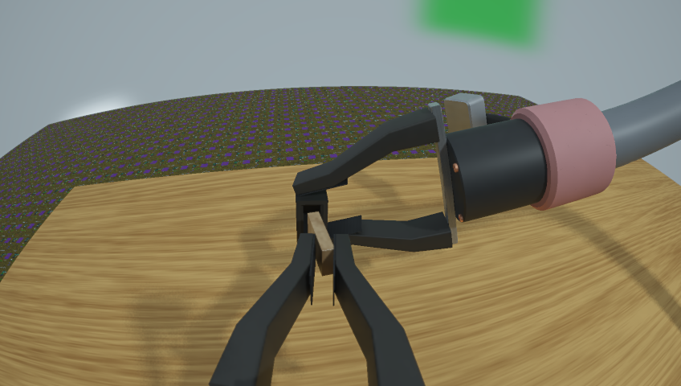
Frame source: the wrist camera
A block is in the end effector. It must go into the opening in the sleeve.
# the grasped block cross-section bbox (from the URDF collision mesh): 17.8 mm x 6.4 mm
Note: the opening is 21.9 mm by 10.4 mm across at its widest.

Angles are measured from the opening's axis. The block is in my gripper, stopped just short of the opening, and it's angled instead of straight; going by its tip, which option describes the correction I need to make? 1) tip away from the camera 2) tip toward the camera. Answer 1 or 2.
1

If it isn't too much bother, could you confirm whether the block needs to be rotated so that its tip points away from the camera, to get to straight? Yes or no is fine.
Yes

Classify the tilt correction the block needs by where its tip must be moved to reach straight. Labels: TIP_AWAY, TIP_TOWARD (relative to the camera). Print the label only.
TIP_AWAY

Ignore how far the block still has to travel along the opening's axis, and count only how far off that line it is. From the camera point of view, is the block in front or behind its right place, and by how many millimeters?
In front, 5.8 mm

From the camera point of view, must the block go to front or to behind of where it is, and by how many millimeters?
To behind, 5.8 mm

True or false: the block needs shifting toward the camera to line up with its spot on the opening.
False

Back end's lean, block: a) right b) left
a
